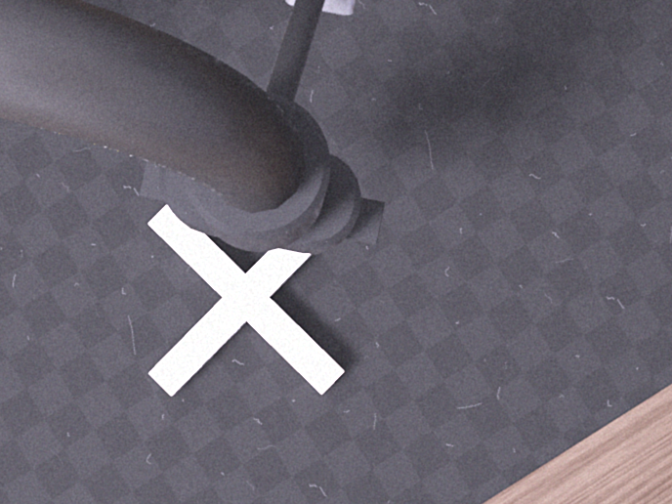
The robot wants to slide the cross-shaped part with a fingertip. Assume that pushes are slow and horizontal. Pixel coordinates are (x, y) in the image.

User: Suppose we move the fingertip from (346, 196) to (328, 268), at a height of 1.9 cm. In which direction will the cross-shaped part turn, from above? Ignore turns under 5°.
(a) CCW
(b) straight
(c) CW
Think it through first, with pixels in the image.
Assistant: In the image, it goes mostly down.
The center of mass is at (246, 297).
The push's line passes right of the center of mass.
Pushing down, right of the center of mass, turns it clockwise.
Answer: c
